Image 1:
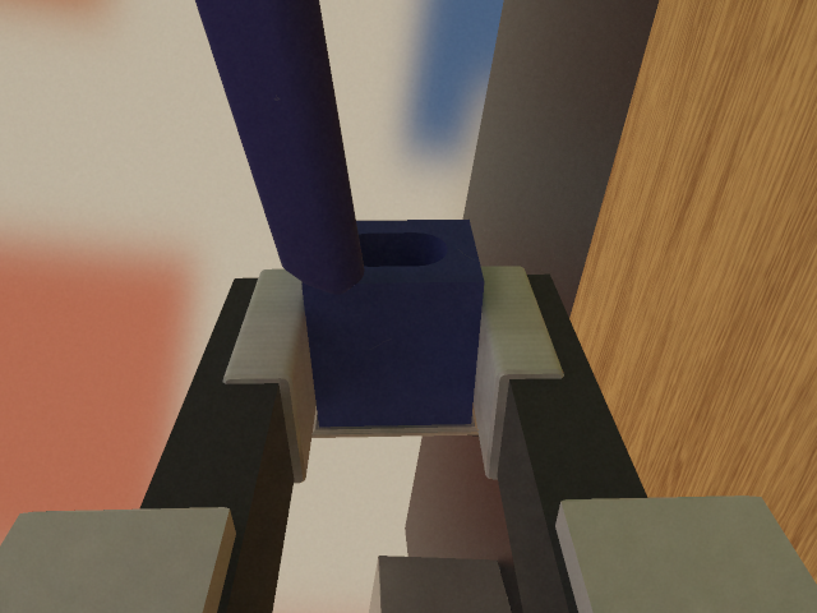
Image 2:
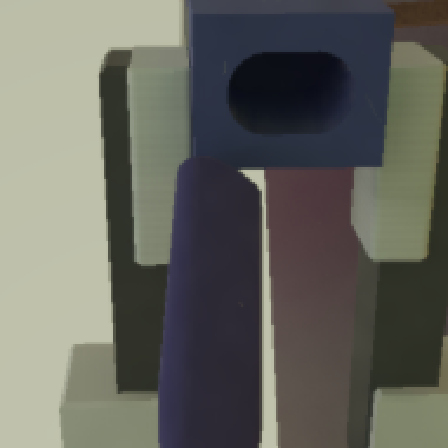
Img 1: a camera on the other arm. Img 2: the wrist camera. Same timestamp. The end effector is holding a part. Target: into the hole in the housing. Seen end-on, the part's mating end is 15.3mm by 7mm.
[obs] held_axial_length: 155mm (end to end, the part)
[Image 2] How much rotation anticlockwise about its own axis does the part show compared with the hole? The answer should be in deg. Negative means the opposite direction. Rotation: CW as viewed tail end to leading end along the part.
-27.8
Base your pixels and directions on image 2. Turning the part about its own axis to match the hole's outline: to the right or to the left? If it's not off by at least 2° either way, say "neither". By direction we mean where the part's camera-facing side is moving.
left
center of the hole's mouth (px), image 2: x=291, y=94
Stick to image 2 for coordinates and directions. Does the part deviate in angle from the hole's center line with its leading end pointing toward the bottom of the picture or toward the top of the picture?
up
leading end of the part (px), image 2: x=220, y=173
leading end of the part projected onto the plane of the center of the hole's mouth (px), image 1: x=326, y=285
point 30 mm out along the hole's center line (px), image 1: x=390, y=88
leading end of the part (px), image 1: x=325, y=280
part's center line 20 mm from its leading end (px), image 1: x=303, y=192
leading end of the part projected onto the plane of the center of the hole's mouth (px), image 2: x=220, y=172
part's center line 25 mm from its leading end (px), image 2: x=216, y=261
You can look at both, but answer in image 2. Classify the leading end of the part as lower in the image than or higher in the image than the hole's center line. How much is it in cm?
1.24 cm lower
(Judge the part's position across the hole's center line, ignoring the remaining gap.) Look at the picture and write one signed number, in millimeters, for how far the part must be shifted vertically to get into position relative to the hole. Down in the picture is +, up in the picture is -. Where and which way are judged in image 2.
-12.4 mm
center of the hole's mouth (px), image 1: x=392, y=248
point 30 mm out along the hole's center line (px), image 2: x=312, y=139
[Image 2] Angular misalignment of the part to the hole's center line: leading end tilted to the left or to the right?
right
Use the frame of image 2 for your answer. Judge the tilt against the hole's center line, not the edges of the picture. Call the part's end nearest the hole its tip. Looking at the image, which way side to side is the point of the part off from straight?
Right
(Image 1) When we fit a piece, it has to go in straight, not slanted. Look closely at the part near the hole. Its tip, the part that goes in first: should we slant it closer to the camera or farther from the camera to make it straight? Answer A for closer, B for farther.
A
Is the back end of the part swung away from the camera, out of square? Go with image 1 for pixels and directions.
No
